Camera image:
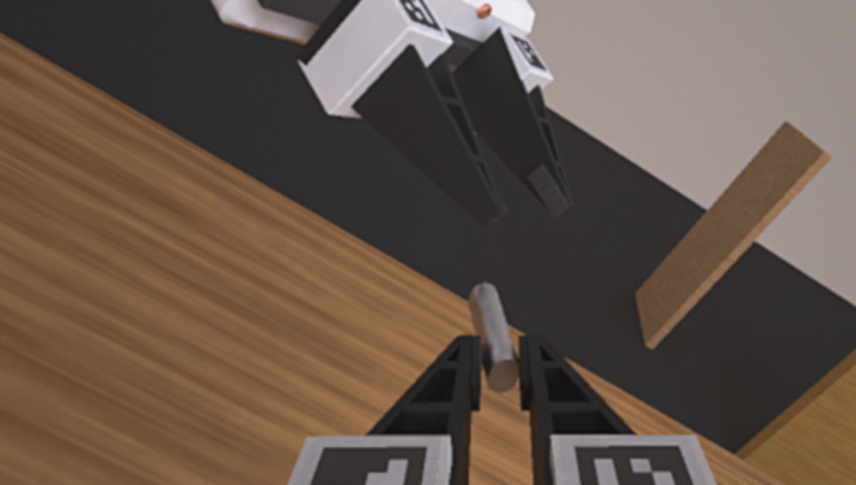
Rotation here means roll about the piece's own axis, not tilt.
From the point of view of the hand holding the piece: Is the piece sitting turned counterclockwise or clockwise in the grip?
Clockwise
